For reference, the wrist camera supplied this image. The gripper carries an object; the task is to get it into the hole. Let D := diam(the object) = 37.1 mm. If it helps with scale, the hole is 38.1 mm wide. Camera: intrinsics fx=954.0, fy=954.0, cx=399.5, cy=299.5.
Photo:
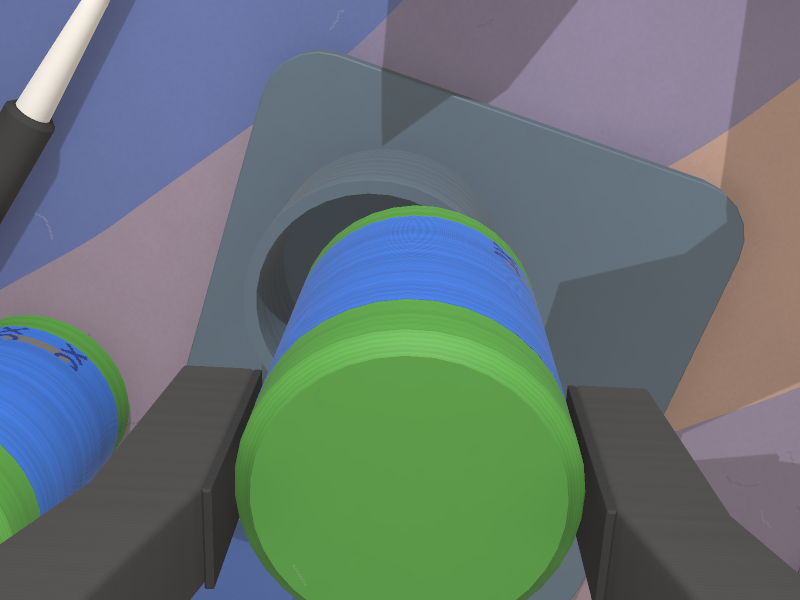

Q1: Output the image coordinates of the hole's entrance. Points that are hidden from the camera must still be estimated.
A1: [372, 309]

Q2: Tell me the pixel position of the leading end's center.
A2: [417, 316]

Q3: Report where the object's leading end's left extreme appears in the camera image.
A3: [315, 294]

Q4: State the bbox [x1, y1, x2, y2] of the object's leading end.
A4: [314, 215, 521, 410]

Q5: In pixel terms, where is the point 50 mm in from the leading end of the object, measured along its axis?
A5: [409, 476]

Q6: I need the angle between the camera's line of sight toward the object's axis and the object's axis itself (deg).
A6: 20°

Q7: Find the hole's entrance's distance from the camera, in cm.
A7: 15.4 cm

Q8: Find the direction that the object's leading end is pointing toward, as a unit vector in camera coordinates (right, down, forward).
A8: [0.03, -0.33, 0.94]

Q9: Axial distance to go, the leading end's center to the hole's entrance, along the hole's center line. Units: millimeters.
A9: 2.5 mm

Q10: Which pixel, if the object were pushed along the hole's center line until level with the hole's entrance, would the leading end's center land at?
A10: [418, 311]

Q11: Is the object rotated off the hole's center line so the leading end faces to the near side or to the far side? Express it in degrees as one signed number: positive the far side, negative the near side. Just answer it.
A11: 1

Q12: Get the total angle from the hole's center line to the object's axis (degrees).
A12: 2°
